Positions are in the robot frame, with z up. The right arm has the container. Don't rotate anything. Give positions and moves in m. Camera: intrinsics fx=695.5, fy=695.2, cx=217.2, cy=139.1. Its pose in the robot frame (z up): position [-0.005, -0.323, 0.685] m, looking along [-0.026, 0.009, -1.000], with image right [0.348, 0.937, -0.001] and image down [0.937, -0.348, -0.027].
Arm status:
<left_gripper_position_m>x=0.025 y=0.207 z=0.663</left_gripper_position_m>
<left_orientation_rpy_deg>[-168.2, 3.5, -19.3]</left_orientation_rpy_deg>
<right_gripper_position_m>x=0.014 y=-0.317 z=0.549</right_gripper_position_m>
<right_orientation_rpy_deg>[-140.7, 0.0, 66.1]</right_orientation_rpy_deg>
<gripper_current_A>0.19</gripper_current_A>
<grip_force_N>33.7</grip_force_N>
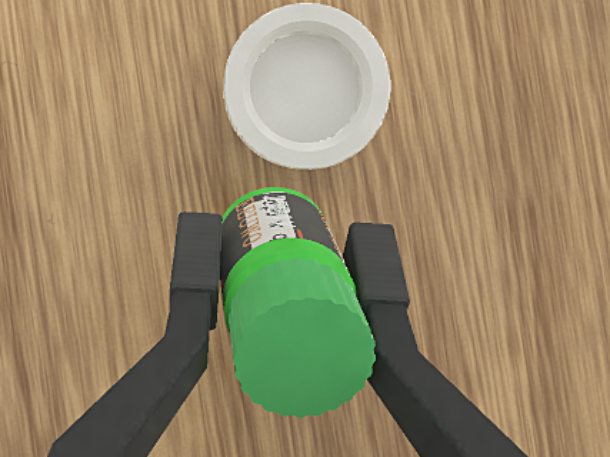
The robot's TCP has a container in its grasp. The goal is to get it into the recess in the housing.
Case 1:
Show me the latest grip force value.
33.7 N
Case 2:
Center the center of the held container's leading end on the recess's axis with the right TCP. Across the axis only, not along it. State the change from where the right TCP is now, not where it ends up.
x=-0.028 y=0.021 z=0.000
